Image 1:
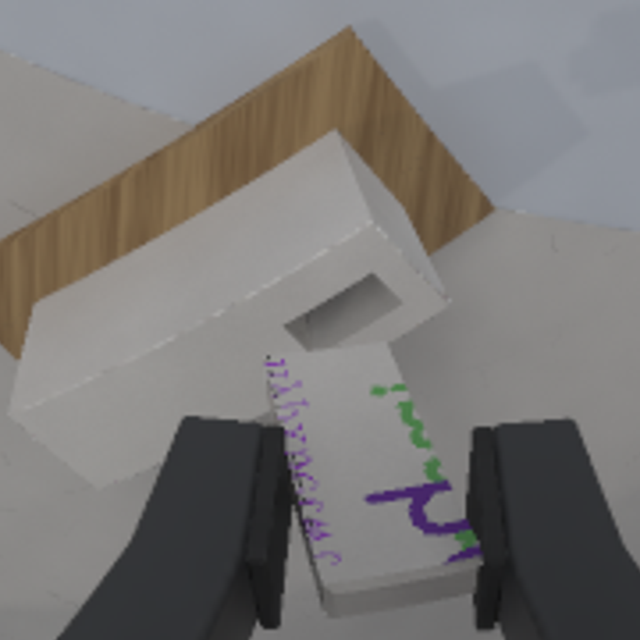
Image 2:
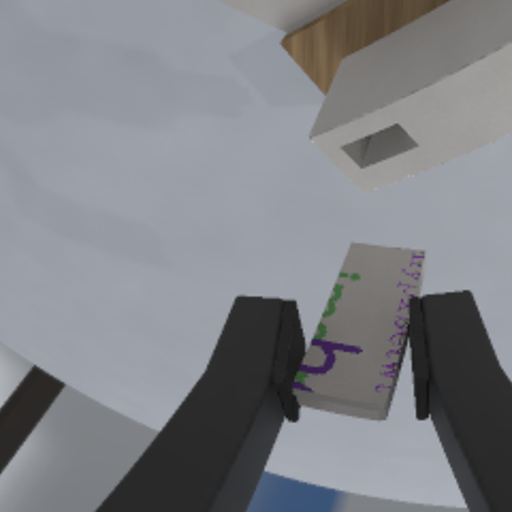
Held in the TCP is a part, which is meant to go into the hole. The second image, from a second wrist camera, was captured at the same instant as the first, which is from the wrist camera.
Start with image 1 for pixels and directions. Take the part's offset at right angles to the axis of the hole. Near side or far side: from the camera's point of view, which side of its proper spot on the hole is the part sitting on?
Near side
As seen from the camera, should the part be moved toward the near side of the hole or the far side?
far
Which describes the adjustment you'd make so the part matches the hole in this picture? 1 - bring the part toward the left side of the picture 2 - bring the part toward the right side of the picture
2
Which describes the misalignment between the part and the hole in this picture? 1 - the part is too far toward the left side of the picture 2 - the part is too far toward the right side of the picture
1
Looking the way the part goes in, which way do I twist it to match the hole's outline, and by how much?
Counterclockwise, 33°
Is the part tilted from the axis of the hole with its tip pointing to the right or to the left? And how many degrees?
2° left
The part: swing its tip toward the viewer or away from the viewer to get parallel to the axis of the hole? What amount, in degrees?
4° away
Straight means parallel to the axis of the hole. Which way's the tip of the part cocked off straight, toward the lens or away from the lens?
Toward
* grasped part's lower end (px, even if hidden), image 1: (324,363)
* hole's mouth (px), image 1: (343,315)
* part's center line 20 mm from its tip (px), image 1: (357,462)
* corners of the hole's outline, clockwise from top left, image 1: (282,326), (372,272), (403,303), (314,356)
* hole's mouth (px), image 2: (378,147)
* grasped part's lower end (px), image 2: (389,253)
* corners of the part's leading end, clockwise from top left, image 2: (357,242), (422,250), (422,263), (358,256)
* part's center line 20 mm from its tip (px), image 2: (368,321)
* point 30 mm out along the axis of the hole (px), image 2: (353,237)
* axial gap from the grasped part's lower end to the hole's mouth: 26.0 mm
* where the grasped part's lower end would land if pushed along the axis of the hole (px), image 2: (406,177)
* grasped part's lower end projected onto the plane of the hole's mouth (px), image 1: (300,269)
